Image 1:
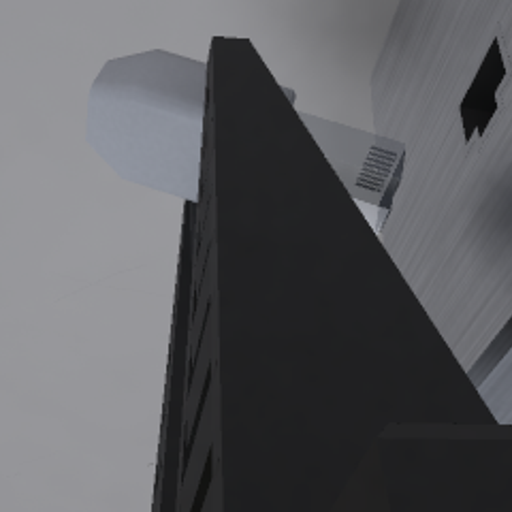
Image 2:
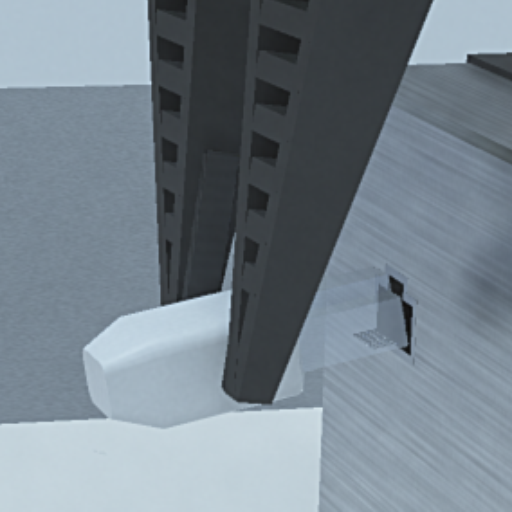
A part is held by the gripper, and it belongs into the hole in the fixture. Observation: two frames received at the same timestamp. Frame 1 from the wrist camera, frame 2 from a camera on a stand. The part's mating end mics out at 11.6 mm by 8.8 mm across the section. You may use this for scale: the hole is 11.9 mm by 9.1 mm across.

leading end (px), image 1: (389, 192)
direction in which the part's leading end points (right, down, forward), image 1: [0.95, 0.29, -0.09]
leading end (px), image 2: (387, 310)
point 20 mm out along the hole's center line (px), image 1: (318, 63)
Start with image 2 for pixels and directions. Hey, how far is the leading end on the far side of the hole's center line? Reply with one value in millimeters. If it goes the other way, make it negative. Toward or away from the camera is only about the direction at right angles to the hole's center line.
-15
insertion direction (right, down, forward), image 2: [0.96, -0.03, 0.27]
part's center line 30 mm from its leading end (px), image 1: (167, 123)
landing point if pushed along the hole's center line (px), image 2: (439, 307)
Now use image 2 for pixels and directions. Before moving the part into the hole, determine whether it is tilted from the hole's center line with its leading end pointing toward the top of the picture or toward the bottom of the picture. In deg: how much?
up, 10°
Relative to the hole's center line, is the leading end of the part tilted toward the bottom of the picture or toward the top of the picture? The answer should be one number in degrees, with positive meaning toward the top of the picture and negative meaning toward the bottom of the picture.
10
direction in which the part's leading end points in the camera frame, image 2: [0.95, -0.21, 0.23]
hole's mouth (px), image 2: (394, 319)
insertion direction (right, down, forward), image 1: [0.99, 0.16, 0.04]
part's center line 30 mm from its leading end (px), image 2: (170, 365)
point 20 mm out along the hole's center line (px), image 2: (255, 327)
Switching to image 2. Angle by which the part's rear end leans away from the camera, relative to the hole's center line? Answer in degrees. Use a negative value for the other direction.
3
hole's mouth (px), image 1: (481, 91)
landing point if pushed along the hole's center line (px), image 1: (445, 201)
